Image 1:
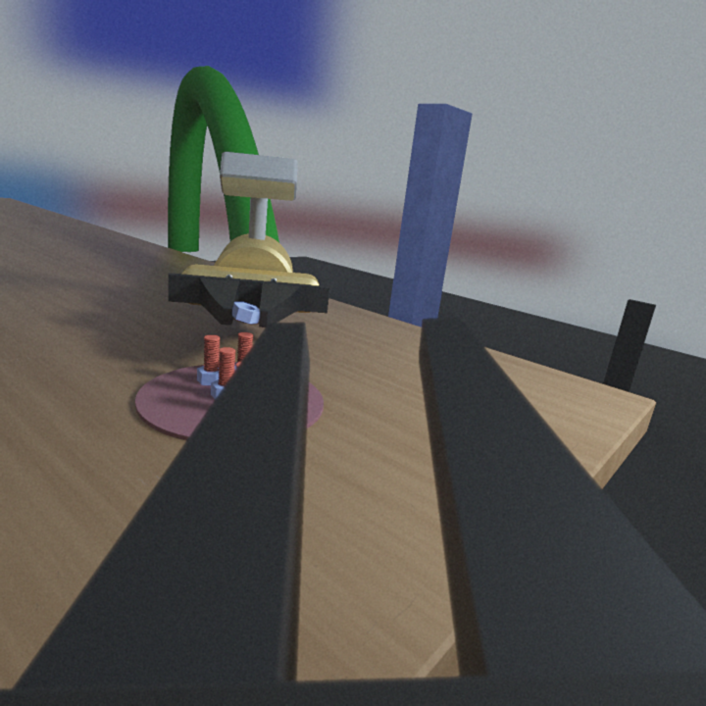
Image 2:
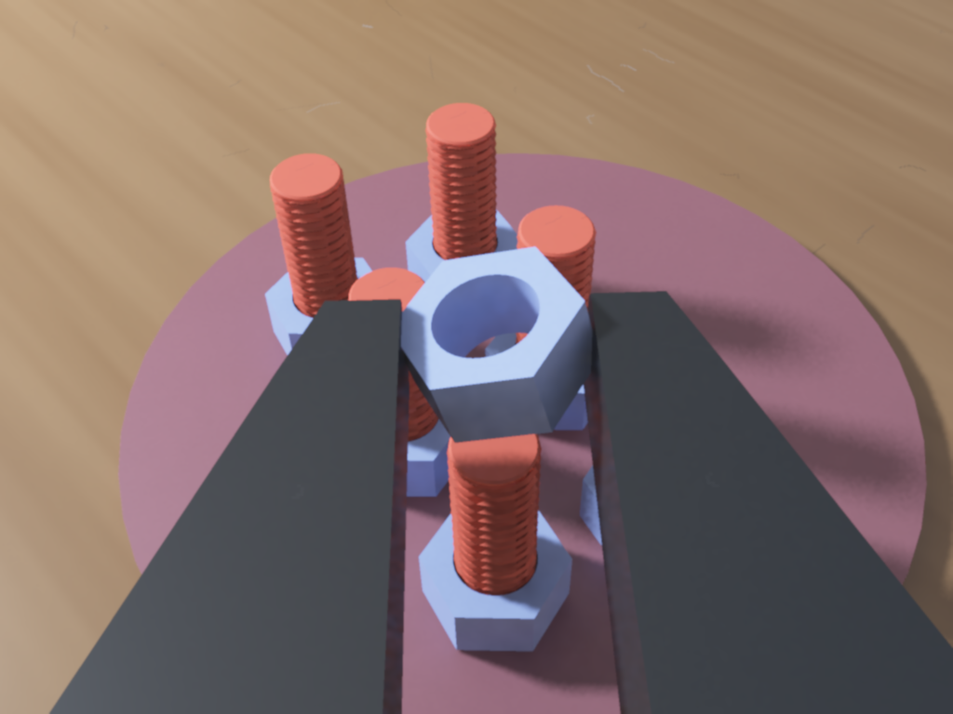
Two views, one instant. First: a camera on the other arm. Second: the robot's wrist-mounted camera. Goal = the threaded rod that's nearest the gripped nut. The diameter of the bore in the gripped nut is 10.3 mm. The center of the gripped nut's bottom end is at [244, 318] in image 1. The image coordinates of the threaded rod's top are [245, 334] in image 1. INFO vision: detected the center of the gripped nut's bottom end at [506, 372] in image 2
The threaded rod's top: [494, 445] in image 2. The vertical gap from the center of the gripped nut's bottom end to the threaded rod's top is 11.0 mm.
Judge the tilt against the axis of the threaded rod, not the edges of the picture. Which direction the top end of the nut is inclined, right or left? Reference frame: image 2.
It is inclined to the left.

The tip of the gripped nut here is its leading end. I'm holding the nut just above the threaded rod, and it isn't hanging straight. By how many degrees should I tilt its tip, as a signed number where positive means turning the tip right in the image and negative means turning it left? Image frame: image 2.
-14°

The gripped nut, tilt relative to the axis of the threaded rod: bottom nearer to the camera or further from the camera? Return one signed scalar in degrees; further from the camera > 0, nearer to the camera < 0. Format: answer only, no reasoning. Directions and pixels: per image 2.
1
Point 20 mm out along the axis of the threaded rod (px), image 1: [246, 305]
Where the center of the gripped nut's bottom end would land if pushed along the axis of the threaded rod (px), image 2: [506, 441]

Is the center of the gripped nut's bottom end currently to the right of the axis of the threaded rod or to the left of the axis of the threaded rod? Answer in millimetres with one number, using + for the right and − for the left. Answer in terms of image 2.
1.3

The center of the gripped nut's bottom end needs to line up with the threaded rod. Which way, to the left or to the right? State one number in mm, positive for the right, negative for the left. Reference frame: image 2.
-1.3

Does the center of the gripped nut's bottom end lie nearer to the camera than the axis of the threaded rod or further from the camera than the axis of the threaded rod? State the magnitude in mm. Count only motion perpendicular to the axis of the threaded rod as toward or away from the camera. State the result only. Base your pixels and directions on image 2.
Further, 0.5 mm
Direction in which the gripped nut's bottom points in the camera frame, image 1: [-0.34, 0.90, 0.27]
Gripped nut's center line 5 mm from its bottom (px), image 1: [246, 311]
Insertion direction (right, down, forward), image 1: [-0.11, 0.94, 0.32]
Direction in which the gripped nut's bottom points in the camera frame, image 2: [0.25, 0.63, 0.73]
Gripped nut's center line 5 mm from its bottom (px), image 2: [494, 339]
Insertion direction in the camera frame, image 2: [0.02, 0.66, 0.75]
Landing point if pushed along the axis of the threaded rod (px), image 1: [243, 334]
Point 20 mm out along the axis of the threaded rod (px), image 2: [492, 312]

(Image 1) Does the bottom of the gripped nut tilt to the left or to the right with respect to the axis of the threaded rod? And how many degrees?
Left, 14°

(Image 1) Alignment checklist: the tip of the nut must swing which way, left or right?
right
